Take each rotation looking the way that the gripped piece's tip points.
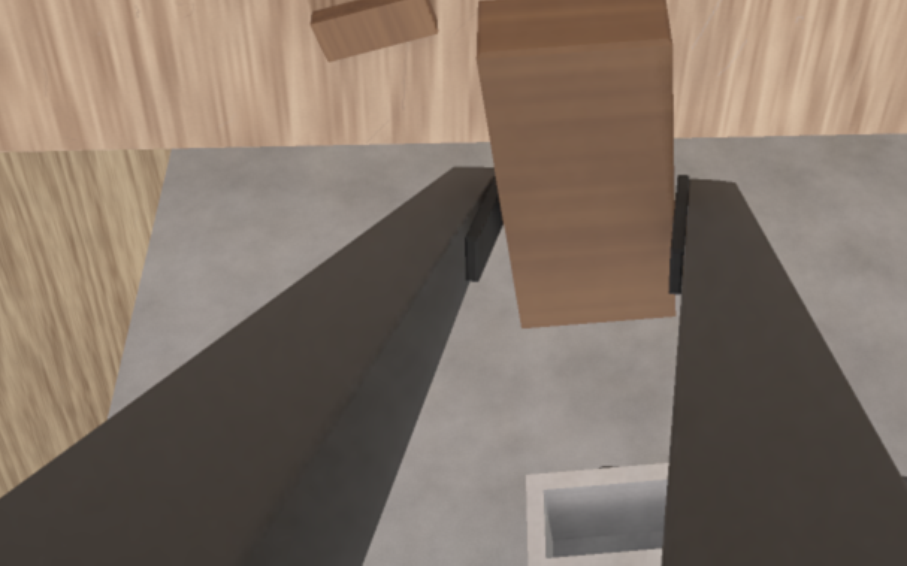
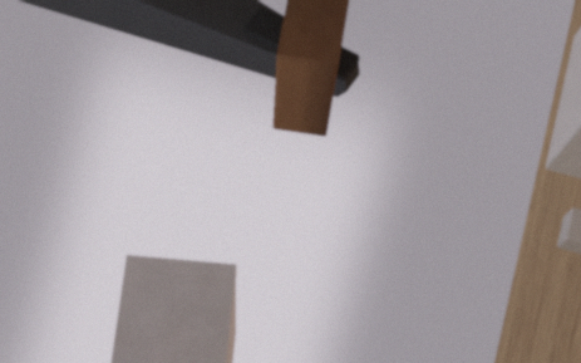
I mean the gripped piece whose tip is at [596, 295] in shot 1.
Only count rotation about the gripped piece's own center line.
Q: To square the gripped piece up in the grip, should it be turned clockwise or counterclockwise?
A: Clockwise

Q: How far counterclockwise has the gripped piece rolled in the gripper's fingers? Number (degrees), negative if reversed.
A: 9
